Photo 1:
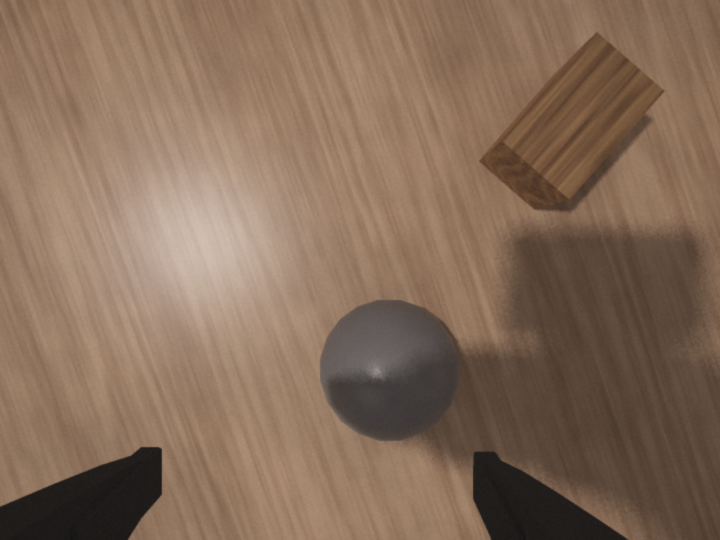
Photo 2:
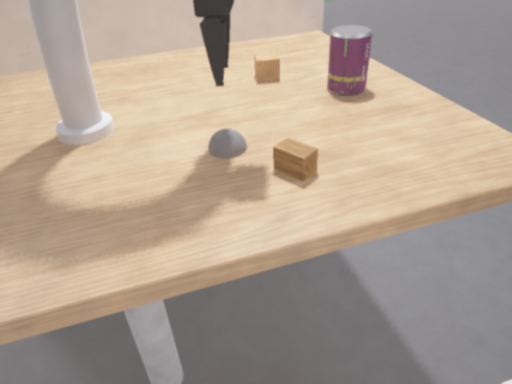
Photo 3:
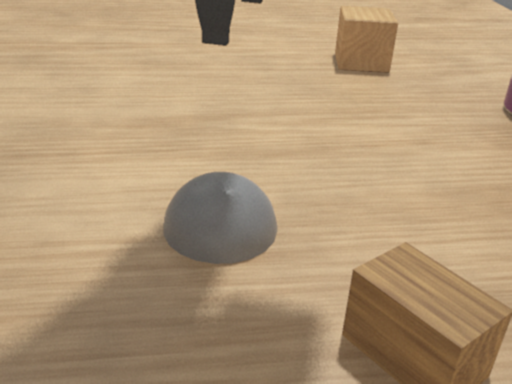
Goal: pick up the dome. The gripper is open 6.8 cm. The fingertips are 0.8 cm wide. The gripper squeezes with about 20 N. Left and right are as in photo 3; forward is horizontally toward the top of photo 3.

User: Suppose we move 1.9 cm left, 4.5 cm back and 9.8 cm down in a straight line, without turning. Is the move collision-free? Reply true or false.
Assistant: false
